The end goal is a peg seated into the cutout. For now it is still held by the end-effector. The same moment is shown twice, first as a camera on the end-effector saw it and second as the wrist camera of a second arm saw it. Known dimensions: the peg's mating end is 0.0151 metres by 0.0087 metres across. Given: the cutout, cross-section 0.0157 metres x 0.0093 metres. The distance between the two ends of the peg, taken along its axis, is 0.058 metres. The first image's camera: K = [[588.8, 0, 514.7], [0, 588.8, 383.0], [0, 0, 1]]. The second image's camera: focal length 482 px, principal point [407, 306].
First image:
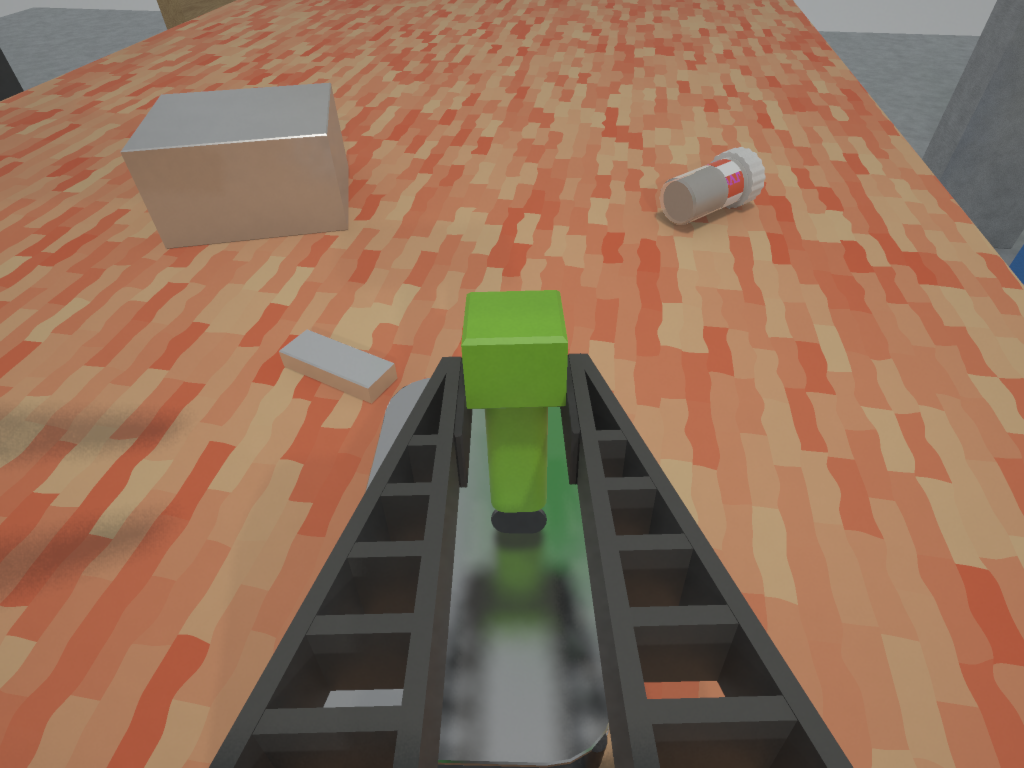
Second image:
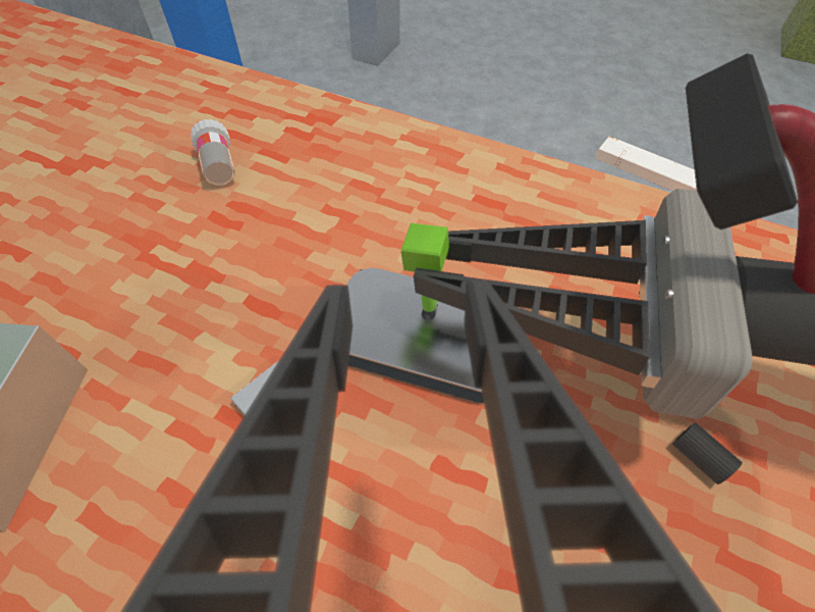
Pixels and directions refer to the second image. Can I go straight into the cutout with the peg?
Not yet. Tilt the peg's tail end 6.5 degrees right, pivoting on its tip. Roll it 2.4 degrees clockwise, as seen from its tail end. Then guide it straight in.
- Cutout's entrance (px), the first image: [518, 518]
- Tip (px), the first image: [518, 499]
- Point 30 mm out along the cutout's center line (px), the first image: [518, 449]
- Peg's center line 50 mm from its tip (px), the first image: [514, 344]
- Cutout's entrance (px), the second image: [429, 310]
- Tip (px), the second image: [430, 302]
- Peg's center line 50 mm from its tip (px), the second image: [425, 247]
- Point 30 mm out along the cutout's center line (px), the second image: [432, 281]
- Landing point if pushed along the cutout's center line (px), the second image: [429, 310]
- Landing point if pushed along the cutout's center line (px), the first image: [518, 518]
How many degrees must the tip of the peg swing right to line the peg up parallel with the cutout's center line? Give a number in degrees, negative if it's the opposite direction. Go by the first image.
-0.7
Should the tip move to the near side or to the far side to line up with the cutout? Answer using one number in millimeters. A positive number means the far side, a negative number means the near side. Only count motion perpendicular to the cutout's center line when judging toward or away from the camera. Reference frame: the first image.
-0.1
